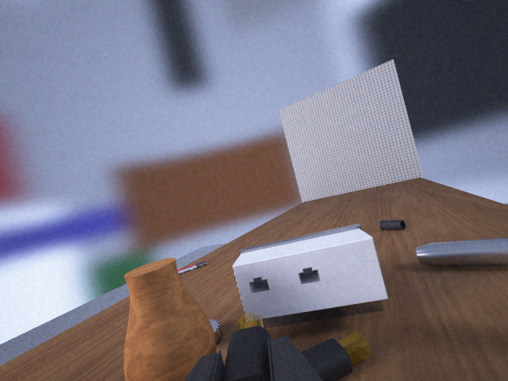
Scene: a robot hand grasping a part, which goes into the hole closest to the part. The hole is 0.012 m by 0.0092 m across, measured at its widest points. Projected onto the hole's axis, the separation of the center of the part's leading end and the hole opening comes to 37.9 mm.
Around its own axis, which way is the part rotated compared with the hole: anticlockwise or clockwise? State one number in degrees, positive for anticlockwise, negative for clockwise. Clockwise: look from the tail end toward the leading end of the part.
-0.6

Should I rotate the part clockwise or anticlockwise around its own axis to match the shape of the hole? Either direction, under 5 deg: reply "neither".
neither

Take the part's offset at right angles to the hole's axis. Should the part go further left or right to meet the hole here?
left

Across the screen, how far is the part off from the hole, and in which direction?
1.6 mm to the right

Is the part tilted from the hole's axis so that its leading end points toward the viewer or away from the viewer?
away

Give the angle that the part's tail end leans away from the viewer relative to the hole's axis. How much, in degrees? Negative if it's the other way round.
-4.6

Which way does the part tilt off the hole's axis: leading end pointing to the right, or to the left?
left
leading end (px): [251, 322]
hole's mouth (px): [259, 286]
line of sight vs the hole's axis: 25.7 deg
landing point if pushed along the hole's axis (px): [260, 289]
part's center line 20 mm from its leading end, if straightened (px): [242, 351]
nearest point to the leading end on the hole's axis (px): [248, 319]
